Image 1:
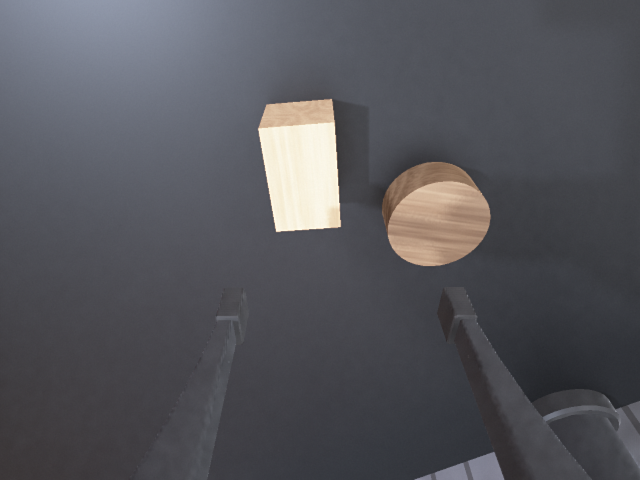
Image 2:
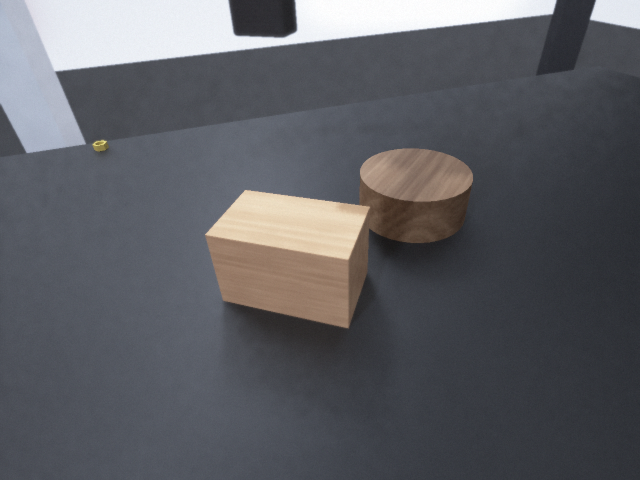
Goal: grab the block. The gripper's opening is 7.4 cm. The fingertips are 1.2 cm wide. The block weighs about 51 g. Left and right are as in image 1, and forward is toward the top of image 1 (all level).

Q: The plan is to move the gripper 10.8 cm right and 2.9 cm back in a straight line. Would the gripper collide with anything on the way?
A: No.
